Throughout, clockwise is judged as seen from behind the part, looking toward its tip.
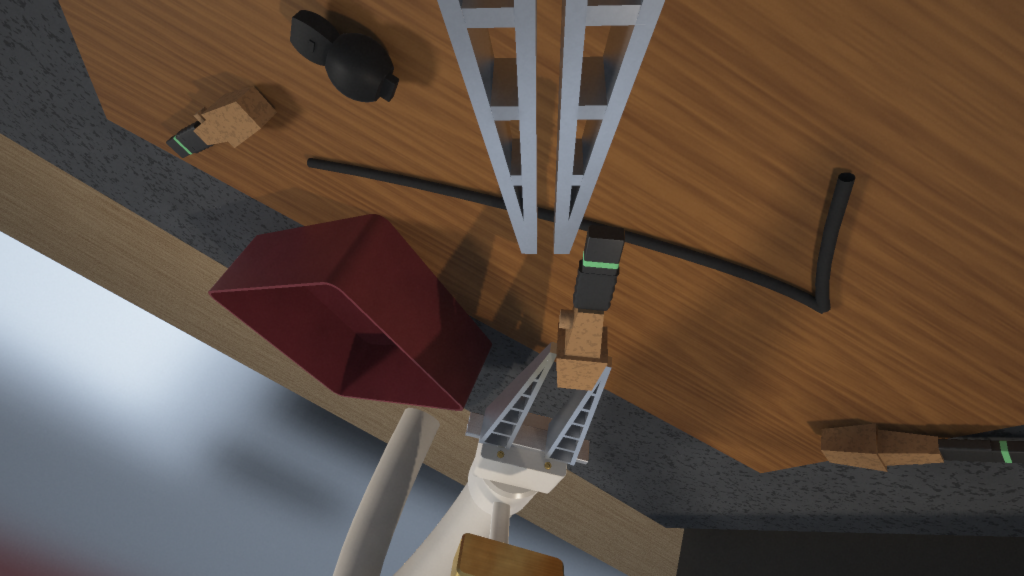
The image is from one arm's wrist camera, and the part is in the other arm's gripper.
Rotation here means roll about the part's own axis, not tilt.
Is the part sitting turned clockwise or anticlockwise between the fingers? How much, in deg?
3° clockwise
